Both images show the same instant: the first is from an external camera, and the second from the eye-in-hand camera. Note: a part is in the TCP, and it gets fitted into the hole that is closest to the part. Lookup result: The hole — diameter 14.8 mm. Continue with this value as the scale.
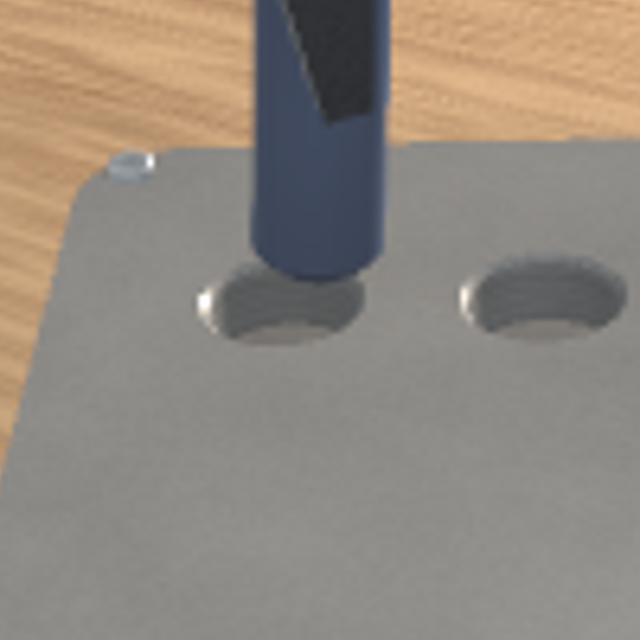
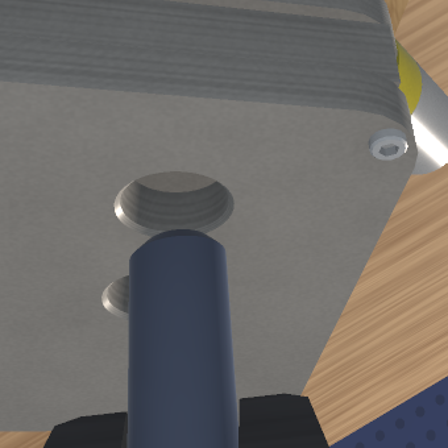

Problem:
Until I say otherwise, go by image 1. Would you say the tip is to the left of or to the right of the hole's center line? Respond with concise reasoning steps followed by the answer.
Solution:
Tip at (317, 261), hole at (282, 300)
Gap along the axis ≈ 3.7 mm
Pushed straight in, it lands at (319, 295)
Its miss has a component of 37.1 px right
Scale that way ≈ 10.35 px/mm
Offset = 37.1 / 10.35 = 3.6 mm
=> right
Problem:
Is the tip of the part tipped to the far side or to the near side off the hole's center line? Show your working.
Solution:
Tip at (317, 261)
10 mm back along its center line: (319, 167)
If it were straight, that would be at (311, 171)
The difference has a component of 3.7 px to the far side
At about 5.17 px/mm, that's 3.7 / 5.17 = 0.7 mm
Its back end leans asin(0.7 / 10) = 4° that way, so its tip points to the near side
=> near side
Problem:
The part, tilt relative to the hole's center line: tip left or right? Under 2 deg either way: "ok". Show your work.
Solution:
Tip at (317, 261)
10 mm back along its center line: (319, 167)
If it were straight, that would be at (311, 171)
The difference has a component of 8.4 px right
At about 10.53 px/mm, that's 8.4 / 10.53 = 0.8 mm
Its back end leans asin(0.8 / 10) = 5° that way, so its tip points left
=> left
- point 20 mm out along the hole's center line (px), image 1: (269, 119)
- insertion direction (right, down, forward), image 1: [0.05, 0.89, 0.45]
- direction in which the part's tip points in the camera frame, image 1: [-0.03, 0.93, 0.38]
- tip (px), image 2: (177, 245)
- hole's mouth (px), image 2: (174, 206)
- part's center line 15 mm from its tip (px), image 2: (181, 358)
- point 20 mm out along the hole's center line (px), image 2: (167, 351)
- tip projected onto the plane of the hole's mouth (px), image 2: (178, 221)
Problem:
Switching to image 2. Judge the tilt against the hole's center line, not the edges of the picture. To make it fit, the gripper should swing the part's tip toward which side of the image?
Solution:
Right
